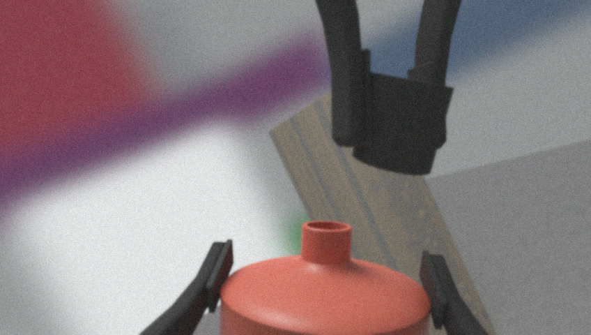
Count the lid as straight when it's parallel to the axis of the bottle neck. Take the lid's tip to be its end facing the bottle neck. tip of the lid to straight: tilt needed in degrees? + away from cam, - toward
-11°
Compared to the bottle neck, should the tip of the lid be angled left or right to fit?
Right.
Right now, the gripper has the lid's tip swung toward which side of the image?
Left
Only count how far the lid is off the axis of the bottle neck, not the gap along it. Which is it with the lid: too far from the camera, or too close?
Too close to the camera, 8.9 mm.
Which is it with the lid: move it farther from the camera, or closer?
Move it farther from the camera, 8.9 mm.
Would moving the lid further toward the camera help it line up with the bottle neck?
No
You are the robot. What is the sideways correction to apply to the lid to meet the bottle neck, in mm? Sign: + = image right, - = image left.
-15.8 mm
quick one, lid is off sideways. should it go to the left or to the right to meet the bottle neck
to the left
